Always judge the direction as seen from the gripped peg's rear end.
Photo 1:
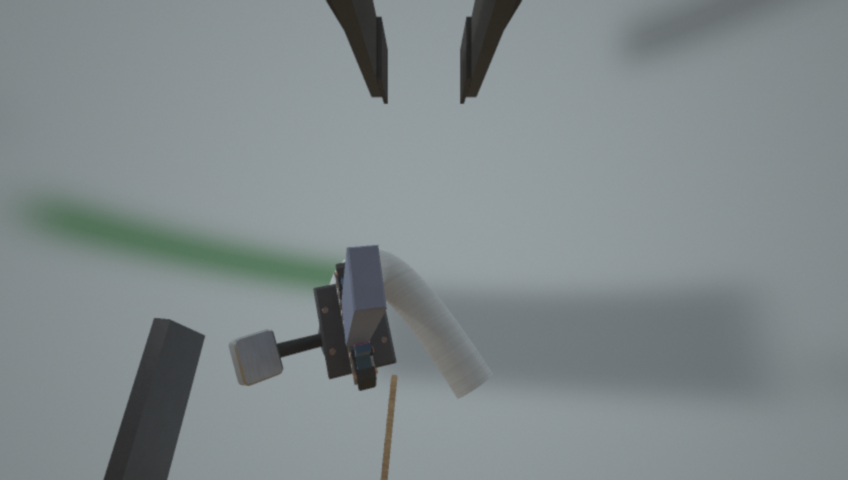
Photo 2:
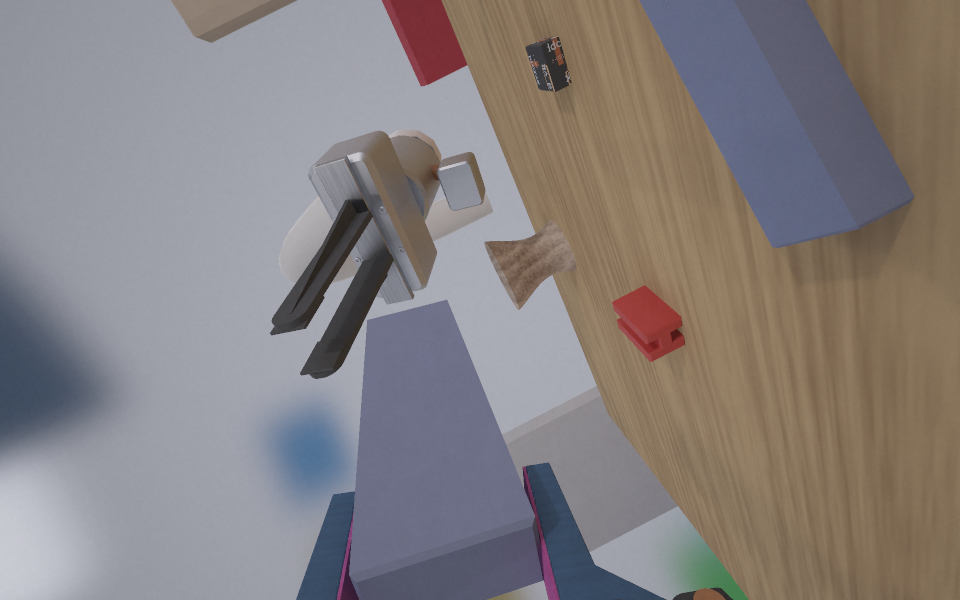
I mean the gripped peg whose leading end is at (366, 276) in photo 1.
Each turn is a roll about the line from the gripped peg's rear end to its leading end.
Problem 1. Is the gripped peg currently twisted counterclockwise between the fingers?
yes
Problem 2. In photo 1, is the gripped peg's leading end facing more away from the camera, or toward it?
toward
